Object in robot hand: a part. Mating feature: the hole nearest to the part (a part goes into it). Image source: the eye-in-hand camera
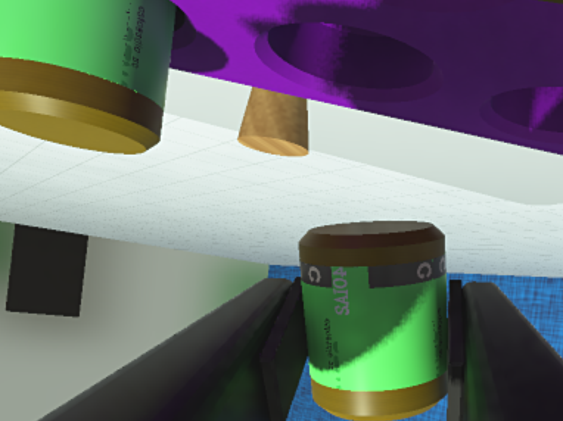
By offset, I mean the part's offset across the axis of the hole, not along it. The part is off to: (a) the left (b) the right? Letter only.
b
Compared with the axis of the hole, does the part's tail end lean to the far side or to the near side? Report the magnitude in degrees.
far side, 13 deg
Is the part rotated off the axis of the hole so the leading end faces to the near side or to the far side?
near side
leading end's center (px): (371, 227)
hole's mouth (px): (350, 68)
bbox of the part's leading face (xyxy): [308, 220, 433, 234]
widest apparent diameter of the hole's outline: 169 px
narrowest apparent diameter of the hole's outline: 62 px
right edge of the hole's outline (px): (431, 82)
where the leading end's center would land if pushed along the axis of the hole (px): (390, 73)
